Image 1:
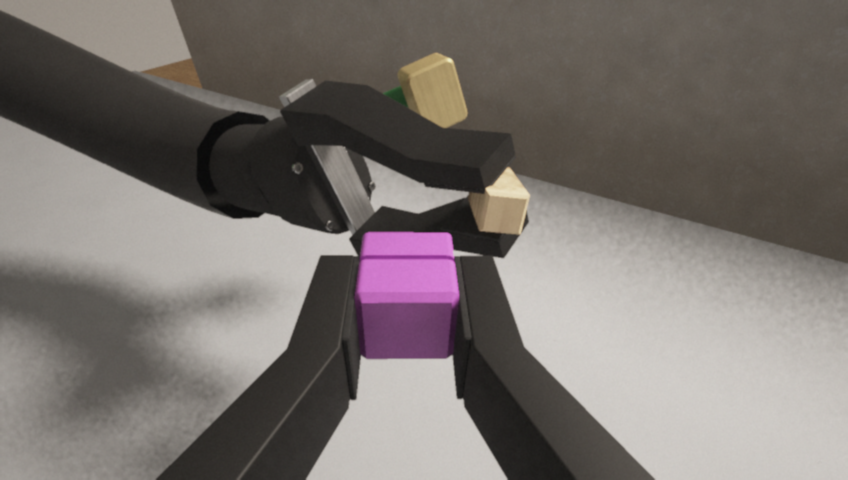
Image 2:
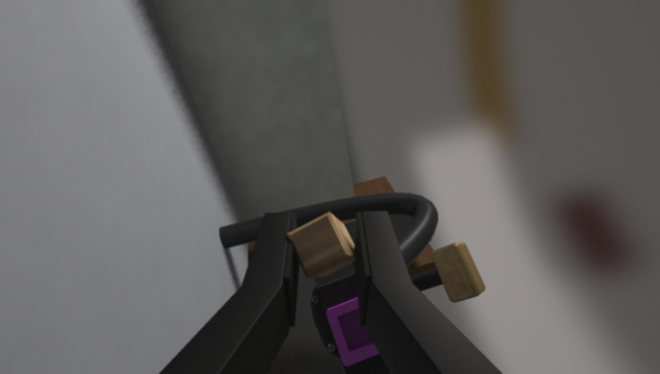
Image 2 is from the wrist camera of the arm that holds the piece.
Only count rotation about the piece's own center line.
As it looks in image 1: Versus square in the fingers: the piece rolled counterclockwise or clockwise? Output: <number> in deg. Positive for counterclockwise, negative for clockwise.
-25
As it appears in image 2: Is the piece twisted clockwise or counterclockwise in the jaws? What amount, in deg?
Counterclockwise, 25°
